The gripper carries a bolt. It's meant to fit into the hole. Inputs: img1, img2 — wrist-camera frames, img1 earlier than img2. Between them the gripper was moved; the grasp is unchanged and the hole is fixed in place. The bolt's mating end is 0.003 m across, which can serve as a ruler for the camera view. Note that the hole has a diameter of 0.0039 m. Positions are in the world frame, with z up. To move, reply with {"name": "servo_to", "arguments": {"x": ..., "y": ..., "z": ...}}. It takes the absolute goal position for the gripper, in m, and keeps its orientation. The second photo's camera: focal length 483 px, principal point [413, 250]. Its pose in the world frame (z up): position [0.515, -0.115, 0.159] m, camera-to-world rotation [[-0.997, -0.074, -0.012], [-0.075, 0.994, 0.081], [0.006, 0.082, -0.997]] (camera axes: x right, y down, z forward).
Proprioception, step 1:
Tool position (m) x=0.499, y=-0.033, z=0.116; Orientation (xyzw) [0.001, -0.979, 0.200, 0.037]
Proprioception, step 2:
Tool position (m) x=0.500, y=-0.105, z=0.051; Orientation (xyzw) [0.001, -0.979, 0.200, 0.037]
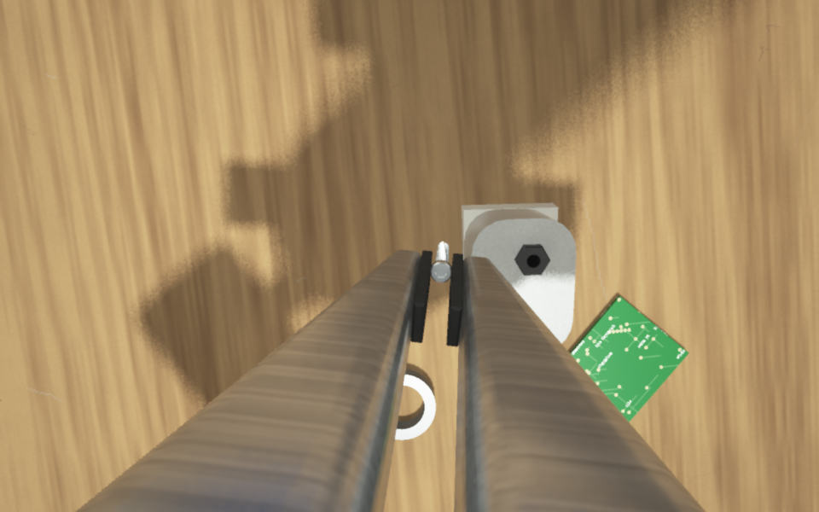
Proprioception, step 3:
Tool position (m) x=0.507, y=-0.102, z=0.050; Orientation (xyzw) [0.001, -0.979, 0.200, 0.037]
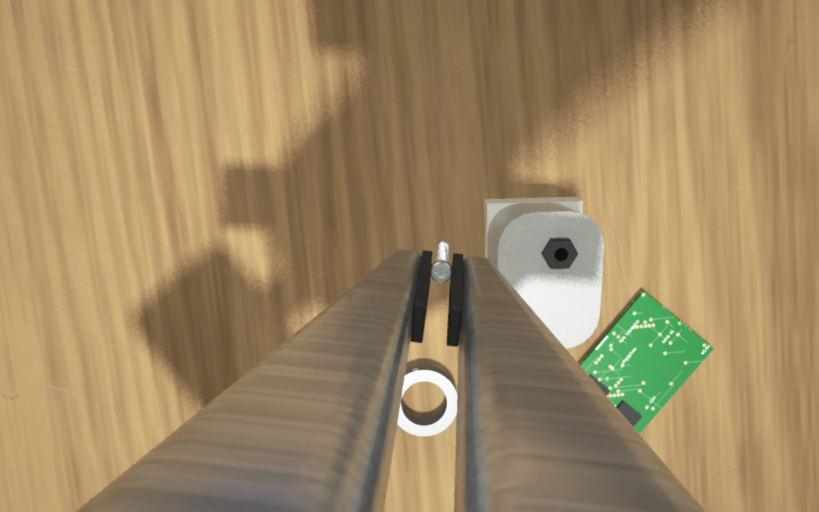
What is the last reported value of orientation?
[0.001, -0.979, 0.200, 0.037]
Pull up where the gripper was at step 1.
x=0.499, y=-0.033, z=0.116
